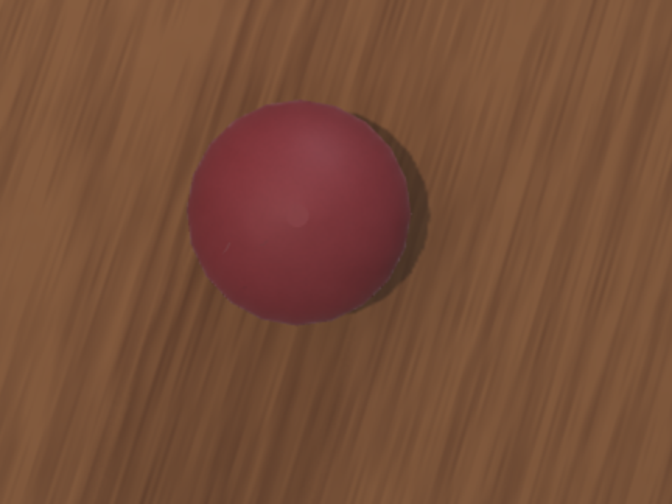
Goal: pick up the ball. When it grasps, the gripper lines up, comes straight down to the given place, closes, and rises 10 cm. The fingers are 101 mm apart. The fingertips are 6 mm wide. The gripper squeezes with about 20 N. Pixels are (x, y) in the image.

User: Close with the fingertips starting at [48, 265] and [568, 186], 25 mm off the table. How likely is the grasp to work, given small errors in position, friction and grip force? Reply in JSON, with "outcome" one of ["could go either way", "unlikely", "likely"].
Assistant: {"outcome": "likely"}
